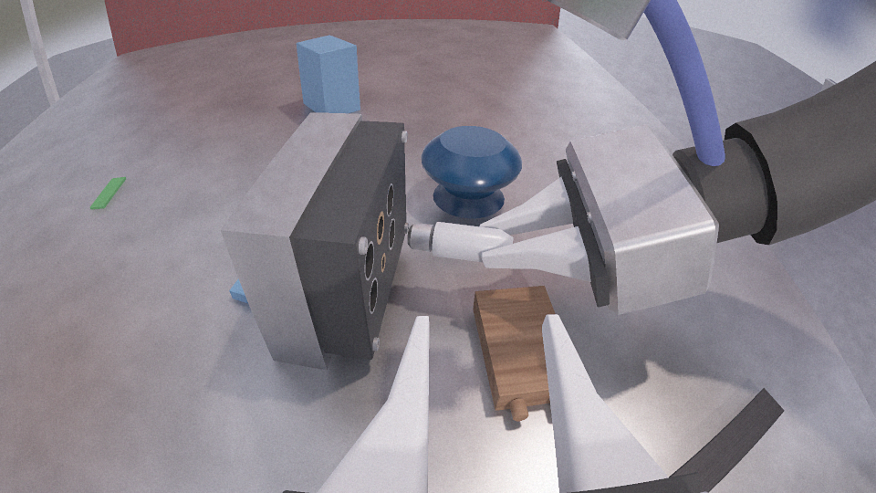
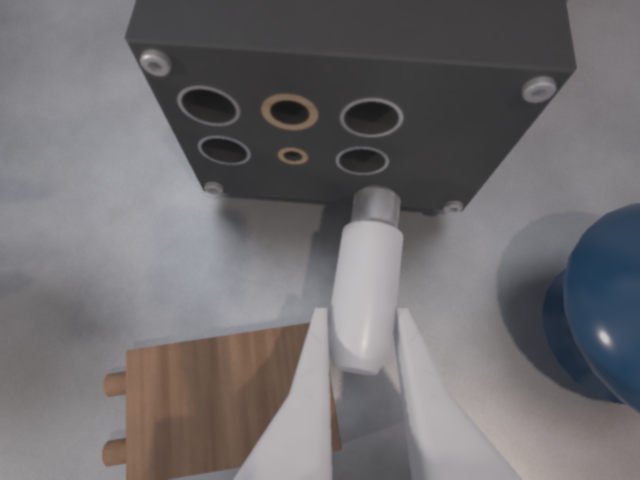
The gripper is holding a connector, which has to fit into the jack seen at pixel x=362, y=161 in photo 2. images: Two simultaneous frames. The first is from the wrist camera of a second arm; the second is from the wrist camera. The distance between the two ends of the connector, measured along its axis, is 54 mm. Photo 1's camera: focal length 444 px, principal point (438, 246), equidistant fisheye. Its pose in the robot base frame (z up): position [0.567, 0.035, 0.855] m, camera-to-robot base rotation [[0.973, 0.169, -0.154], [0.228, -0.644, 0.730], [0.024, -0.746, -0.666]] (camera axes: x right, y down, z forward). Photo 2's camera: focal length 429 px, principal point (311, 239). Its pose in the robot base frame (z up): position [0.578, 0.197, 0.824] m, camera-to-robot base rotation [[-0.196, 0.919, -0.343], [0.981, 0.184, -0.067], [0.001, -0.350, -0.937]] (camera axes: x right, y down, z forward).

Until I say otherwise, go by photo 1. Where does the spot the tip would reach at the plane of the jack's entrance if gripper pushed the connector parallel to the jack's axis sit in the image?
(394, 234)

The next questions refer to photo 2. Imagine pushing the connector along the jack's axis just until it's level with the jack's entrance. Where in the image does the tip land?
(378, 170)

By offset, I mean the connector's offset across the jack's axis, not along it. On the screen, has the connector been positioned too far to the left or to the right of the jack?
It has been positioned too far to the right.

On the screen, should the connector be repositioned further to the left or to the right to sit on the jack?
It should be repositioned further to the left.

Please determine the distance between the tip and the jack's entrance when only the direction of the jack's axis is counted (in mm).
8.1

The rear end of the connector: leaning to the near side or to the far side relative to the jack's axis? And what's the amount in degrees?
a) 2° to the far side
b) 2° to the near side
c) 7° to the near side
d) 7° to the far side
b

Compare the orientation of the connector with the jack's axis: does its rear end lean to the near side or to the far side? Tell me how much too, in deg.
2° to the near side

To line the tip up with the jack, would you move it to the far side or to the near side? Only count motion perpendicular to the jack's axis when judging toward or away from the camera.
Near side

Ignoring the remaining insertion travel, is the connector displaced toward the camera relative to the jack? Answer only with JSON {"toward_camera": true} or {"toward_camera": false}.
{"toward_camera": false}

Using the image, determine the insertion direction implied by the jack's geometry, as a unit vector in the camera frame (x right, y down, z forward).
[0.09, -0.93, 0.35]

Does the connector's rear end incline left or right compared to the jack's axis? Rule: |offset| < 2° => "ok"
Left

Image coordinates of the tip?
(378, 193)

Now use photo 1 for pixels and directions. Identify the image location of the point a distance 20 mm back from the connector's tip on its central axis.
(447, 240)

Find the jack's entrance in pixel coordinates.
(392, 234)

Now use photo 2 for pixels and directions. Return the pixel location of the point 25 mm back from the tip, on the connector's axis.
(368, 268)

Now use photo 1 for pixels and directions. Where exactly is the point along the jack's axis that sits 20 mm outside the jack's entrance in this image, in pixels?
(430, 237)

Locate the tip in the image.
(409, 235)

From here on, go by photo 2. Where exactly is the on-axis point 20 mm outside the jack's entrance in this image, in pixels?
(359, 221)
